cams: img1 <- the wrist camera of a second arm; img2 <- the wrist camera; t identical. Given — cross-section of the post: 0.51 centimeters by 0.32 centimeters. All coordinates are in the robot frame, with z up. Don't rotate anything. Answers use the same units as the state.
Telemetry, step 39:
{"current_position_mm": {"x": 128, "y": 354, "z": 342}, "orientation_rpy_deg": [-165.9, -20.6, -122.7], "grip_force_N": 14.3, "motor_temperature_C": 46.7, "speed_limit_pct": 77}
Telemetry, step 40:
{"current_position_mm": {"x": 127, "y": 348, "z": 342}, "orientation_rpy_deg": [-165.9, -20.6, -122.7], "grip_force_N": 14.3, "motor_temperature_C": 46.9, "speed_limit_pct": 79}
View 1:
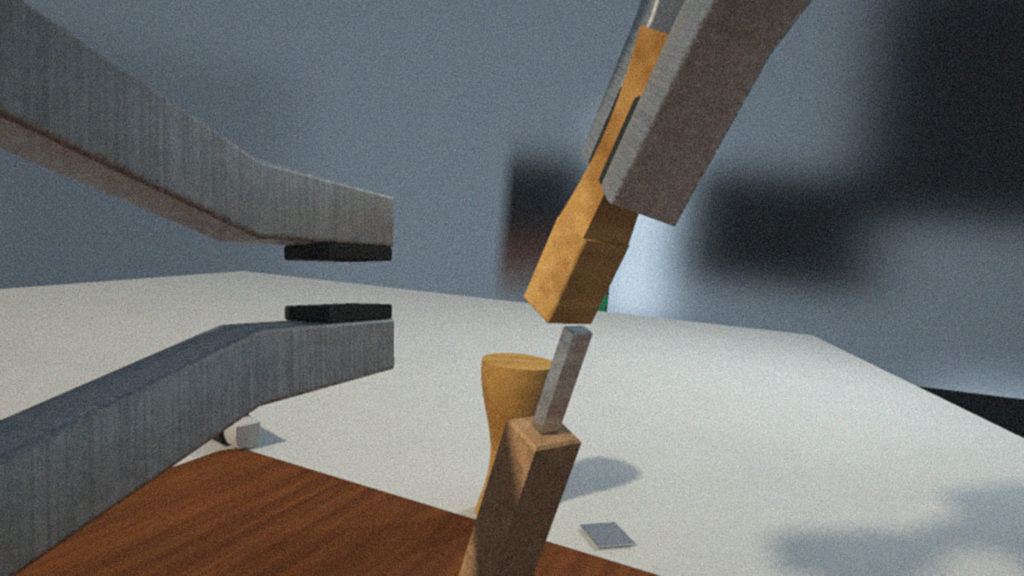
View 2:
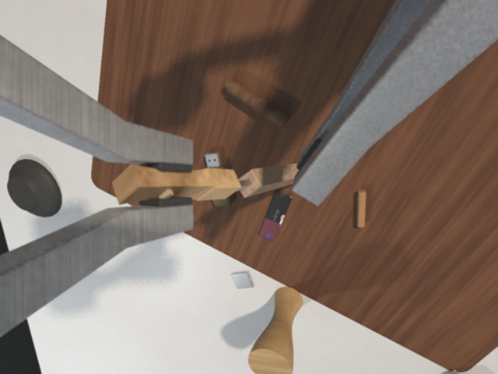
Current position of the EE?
{"x": 127, "y": 348, "z": 342}

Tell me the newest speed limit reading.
79%

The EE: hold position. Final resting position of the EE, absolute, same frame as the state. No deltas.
{"x": 127, "y": 348, "z": 342}
